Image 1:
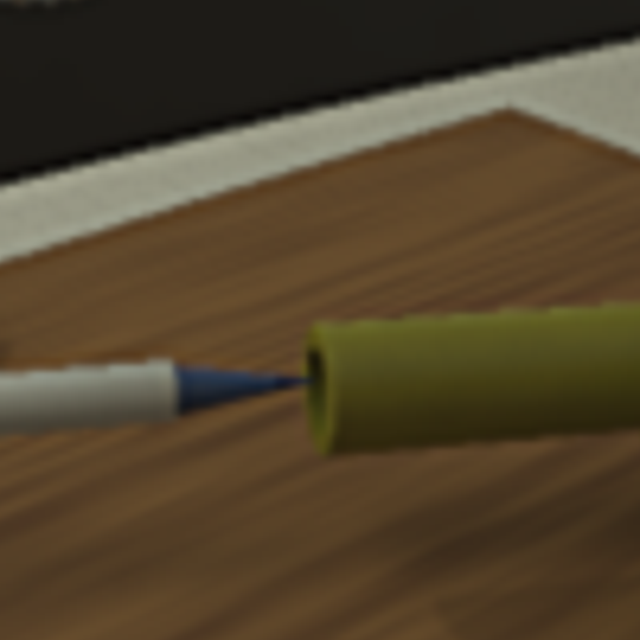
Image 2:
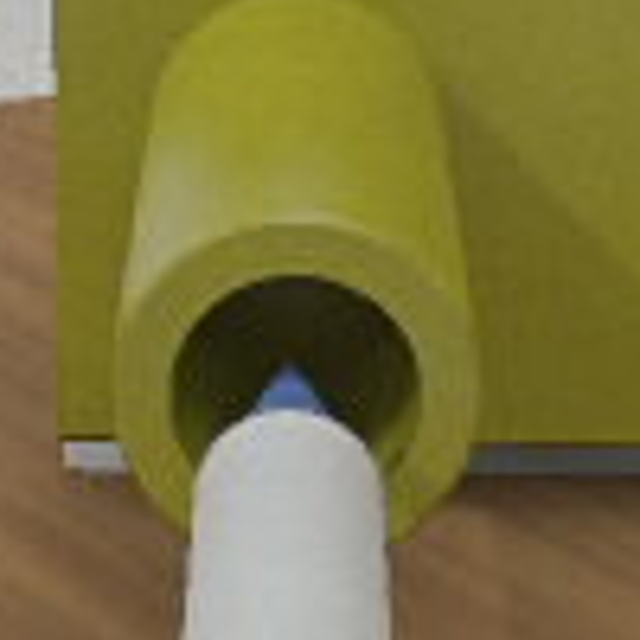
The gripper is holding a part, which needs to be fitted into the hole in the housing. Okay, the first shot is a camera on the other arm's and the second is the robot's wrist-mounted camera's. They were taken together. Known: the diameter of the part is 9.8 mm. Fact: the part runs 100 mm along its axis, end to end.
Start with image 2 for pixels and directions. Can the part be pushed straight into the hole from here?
No. Shift the part 1.9 mm away from the camera. Then guide it straight in.
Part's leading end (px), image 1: (308, 381)
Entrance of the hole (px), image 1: (316, 391)
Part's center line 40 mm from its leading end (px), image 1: (63, 401)
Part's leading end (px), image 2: (289, 374)
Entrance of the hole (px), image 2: (295, 397)
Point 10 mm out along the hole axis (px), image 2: (295, 451)
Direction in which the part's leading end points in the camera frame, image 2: [0.01, -0.34, 0.94]
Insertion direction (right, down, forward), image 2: [0.01, -0.34, 0.94]
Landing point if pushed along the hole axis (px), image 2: (289, 367)
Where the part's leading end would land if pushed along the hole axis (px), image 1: (316, 380)
